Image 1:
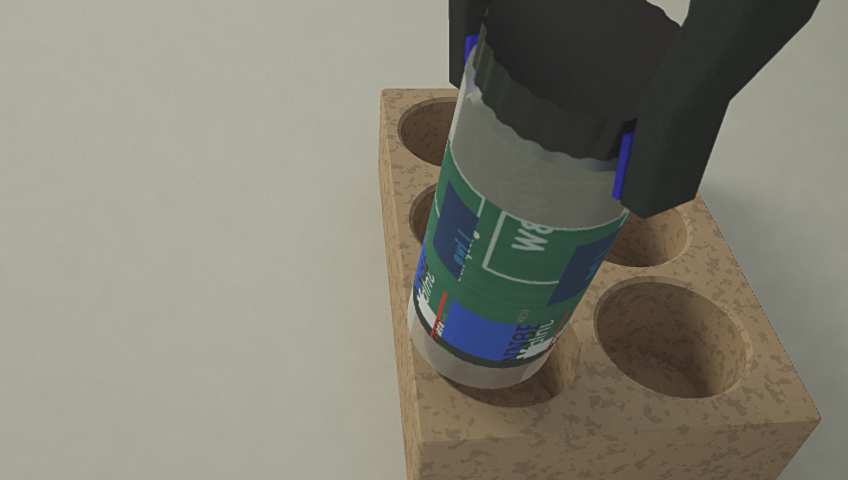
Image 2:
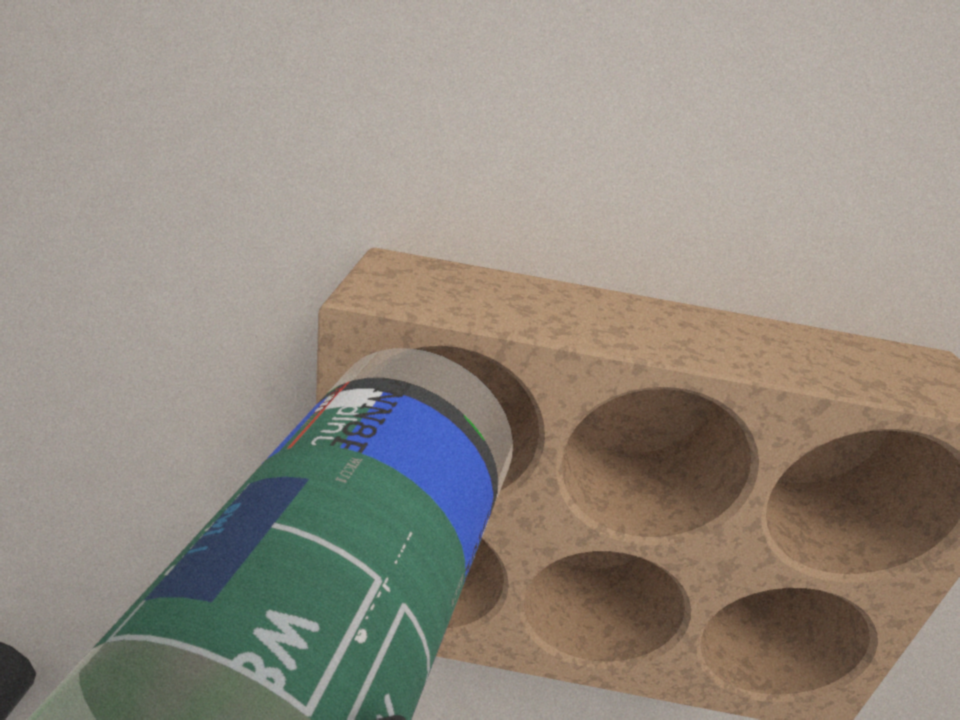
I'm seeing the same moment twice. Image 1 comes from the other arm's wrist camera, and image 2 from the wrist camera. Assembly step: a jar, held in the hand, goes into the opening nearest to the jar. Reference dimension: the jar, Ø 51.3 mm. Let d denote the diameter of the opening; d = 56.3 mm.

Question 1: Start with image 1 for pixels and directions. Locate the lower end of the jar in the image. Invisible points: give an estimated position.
(479, 323)
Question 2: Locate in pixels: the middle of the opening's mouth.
(505, 339)
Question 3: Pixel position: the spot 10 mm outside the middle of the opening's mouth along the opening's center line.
(509, 322)
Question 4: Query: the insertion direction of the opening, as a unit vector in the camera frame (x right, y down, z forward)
[-0.07, 0.72, 0.69]
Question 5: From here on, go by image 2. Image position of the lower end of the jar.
(423, 427)
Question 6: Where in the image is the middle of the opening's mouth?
(446, 432)
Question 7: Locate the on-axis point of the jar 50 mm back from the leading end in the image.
(337, 565)
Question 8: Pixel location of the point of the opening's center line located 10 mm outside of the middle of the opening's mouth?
(441, 452)
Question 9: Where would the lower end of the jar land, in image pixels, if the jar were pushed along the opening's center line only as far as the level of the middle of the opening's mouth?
(433, 395)
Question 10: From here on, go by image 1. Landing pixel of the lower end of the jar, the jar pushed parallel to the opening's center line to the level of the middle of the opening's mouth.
(474, 353)
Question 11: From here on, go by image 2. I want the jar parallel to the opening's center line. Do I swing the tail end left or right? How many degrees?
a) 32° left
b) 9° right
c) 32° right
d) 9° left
b
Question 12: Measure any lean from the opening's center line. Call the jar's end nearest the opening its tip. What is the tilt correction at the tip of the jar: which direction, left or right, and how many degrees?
Left, 9°
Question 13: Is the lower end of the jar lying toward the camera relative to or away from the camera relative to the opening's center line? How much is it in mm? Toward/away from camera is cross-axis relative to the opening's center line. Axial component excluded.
toward, 11.6 mm
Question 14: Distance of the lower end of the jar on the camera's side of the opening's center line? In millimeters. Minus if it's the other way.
11.6
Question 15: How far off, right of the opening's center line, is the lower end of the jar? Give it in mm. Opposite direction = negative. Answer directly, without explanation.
-7.0
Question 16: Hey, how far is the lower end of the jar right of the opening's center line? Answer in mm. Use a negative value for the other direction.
-7.0
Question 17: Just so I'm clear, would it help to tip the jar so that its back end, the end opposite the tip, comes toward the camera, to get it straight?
Yes
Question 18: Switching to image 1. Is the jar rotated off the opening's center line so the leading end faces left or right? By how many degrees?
left, 6°
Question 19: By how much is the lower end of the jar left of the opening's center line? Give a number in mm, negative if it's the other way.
10.0
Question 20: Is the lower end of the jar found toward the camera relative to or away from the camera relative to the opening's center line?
toward
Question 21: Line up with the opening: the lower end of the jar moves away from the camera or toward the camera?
away
